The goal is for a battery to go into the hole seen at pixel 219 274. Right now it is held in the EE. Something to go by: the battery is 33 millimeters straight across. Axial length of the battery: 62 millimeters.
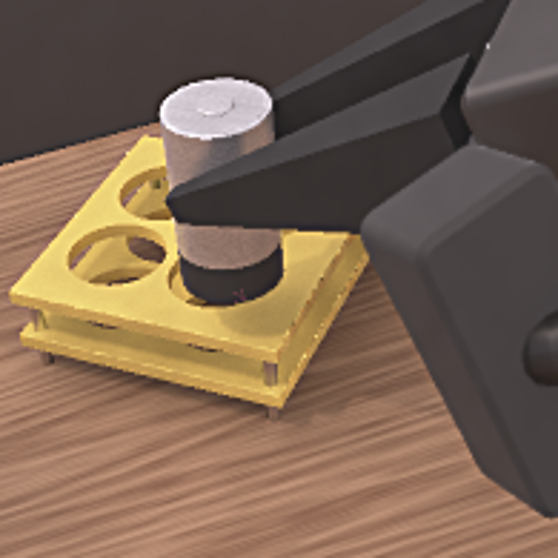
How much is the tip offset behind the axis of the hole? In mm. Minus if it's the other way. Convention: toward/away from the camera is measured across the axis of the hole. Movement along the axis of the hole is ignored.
-21.6

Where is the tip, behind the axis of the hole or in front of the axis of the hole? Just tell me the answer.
in front

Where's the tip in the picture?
[232, 273]

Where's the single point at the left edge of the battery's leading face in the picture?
[181, 278]

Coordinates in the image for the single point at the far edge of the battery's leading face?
[229, 243]

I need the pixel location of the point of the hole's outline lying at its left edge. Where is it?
[167, 280]

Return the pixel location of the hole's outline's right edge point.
[271, 268]

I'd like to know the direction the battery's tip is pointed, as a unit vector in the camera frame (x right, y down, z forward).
[0.12, 0.75, 0.65]

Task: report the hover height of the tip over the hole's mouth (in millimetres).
16.6 mm

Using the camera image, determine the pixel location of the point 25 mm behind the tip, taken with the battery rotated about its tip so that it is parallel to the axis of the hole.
[225, 208]

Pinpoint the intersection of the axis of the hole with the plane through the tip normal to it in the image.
[214, 235]

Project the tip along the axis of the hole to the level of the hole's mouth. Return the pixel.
[236, 313]
